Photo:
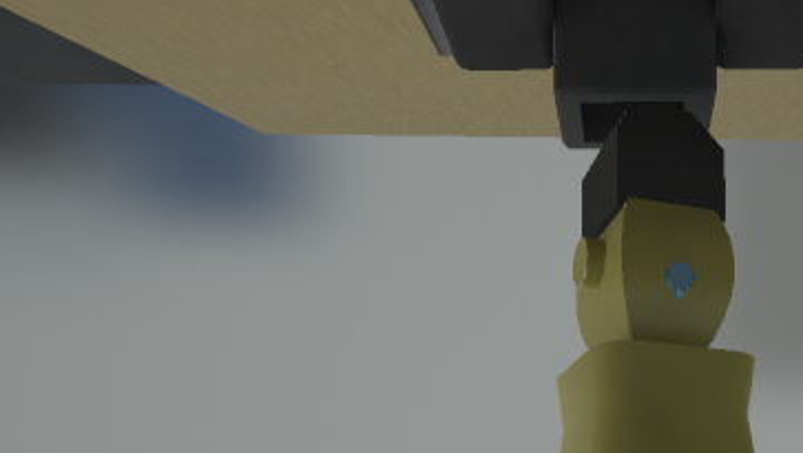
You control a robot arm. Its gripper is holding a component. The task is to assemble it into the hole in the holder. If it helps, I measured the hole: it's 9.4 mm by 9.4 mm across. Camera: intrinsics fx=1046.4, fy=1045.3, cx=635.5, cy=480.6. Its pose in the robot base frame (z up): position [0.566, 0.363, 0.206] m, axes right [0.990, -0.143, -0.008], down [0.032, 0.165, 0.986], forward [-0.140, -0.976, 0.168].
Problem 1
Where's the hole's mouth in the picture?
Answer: [634, 123]
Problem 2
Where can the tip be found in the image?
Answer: [650, 122]
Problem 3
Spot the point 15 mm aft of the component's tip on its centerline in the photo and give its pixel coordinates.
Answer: [651, 292]
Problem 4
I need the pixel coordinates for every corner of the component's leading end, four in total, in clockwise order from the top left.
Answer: [631, 101], [691, 112], [668, 141], [610, 131]
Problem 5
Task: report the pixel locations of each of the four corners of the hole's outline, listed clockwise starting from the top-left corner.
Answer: [579, 102], [690, 101], [684, 142], [584, 142]
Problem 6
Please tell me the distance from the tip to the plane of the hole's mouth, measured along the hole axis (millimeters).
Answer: 2.3
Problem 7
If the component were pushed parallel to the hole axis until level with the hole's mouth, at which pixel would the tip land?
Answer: [650, 95]
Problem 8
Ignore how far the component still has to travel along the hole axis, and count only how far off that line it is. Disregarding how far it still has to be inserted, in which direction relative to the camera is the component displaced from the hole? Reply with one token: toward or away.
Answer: toward
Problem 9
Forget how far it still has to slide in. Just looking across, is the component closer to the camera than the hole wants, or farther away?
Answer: closer
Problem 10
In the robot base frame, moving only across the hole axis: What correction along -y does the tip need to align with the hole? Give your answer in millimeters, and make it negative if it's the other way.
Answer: 5.7
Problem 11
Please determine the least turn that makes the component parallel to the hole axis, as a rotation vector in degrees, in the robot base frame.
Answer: [7, -1, 0]
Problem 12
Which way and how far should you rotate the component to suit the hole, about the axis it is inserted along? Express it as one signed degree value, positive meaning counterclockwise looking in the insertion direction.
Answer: +20°
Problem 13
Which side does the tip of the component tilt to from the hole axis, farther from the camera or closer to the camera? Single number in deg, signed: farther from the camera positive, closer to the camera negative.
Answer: 7
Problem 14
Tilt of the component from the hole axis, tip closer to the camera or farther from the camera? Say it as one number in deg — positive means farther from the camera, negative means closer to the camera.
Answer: 7
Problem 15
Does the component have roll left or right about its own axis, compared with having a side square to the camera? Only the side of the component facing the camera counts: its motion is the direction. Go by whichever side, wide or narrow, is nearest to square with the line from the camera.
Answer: Right
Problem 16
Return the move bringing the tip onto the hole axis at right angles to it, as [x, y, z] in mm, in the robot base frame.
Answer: [-2.1, -5.7, 1.3]
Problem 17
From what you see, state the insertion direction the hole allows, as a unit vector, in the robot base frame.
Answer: [-0.04, -0.20, -0.98]
